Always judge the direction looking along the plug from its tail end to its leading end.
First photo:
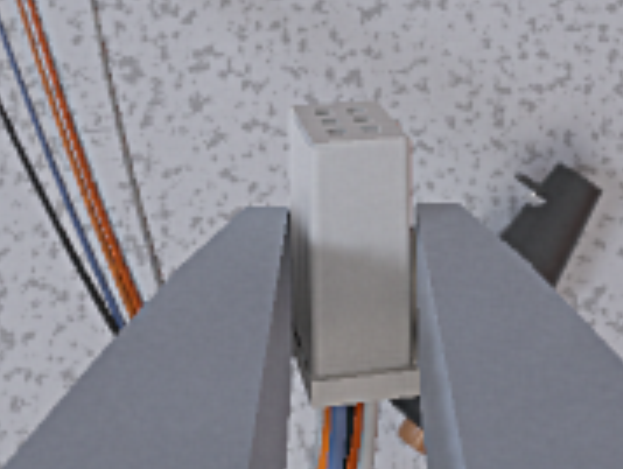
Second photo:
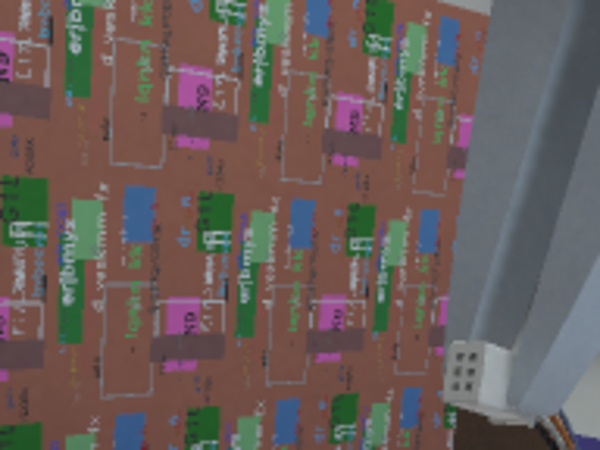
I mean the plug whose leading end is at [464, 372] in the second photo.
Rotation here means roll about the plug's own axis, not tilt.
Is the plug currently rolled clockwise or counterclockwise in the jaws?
Clockwise
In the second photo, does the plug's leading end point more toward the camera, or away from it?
Toward
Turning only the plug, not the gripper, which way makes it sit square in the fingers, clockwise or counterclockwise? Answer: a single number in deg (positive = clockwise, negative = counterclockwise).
-12
